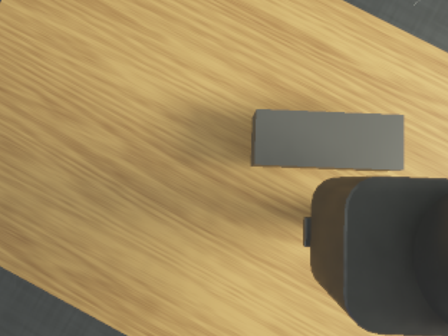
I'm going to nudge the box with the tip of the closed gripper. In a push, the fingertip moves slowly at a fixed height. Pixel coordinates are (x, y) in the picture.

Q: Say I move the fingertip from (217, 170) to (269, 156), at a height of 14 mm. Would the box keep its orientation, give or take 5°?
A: Yes
